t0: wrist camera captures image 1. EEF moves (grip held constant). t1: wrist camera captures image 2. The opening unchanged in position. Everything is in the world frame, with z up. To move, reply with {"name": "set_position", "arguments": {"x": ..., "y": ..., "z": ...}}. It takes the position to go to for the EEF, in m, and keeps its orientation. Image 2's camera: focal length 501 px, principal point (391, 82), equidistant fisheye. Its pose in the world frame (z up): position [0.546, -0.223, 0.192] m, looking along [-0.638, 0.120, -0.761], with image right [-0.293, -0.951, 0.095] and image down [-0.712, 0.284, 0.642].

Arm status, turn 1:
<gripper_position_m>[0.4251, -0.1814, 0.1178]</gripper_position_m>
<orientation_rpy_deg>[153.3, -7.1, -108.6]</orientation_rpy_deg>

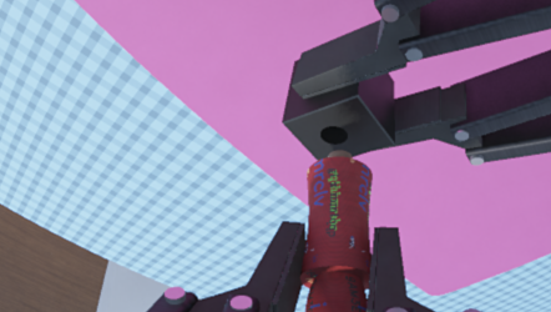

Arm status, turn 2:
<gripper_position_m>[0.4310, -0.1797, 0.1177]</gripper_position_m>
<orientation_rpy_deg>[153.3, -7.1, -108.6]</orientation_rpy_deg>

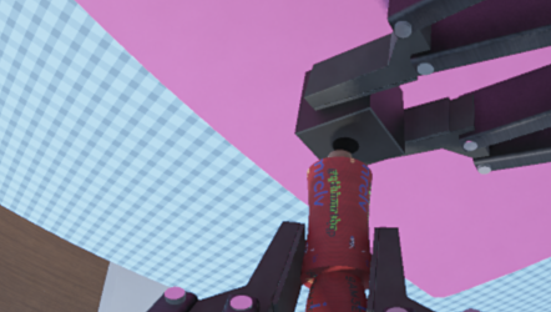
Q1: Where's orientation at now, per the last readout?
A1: [153.3, -7.1, -108.6]
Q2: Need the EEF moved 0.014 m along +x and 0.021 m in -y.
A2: {"name": "set_position", "arguments": {"x": 0.4450, "y": -0.2007, "z": 0.1177}}
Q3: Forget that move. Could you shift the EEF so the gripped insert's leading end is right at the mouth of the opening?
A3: {"name": "set_position", "arguments": {"x": 0.4297, "y": -0.1813, "z": 0.1122}}
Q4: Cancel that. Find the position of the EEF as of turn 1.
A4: [0.4251, -0.1814, 0.1178]
